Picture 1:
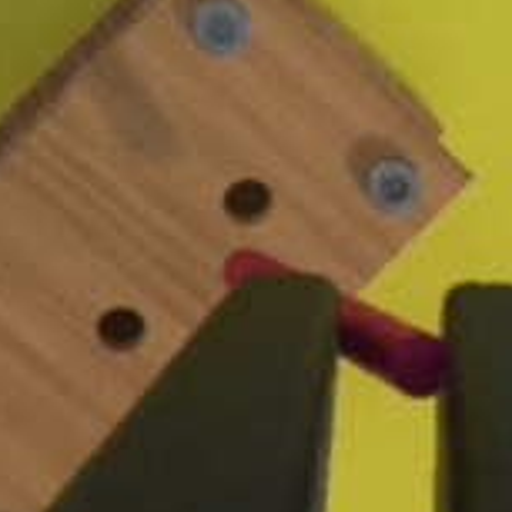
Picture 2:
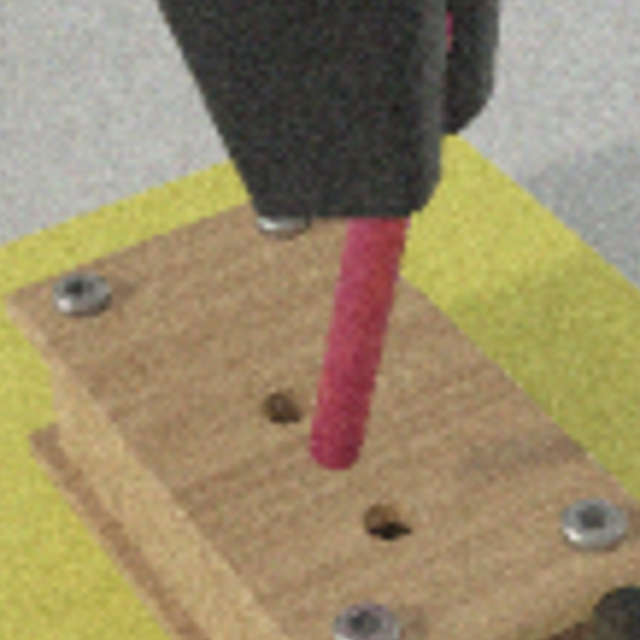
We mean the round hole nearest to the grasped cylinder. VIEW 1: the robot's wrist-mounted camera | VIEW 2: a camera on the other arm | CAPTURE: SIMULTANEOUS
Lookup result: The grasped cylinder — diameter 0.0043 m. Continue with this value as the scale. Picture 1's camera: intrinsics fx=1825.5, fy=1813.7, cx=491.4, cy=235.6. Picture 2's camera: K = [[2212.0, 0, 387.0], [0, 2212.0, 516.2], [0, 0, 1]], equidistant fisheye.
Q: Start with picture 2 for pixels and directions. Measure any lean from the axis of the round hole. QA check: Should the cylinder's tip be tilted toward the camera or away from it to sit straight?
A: The tip should be tilted 13° toward the camera.
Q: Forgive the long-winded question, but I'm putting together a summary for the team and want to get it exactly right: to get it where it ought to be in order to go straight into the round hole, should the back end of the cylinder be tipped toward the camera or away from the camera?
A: Away
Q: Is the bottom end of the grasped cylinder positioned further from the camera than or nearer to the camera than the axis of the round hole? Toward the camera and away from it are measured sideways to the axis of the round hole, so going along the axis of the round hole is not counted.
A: Further
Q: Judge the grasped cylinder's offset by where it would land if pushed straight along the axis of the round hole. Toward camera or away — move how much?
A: 1.8 mm toward the camera.
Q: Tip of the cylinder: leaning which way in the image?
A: Left
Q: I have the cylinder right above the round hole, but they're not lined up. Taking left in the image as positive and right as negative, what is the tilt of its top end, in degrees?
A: -8°
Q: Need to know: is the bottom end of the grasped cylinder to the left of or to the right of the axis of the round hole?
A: Left
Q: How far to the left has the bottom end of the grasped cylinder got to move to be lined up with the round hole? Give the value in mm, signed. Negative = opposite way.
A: -4.1
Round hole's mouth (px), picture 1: (247, 202)
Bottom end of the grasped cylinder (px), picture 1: (246, 272)
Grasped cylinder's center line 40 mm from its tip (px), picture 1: (387, 347)
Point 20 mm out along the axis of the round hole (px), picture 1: (262, 275)
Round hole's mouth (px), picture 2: (388, 520)
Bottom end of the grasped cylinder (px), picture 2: (334, 448)
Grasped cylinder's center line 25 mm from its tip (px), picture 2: (374, 245)
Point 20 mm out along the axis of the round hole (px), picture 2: (383, 327)
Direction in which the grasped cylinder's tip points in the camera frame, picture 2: [-0.13, 0.54, 0.83]
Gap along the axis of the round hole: 6.5 mm
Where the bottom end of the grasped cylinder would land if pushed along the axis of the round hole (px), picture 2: (337, 507)
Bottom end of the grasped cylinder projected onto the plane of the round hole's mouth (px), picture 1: (242, 248)
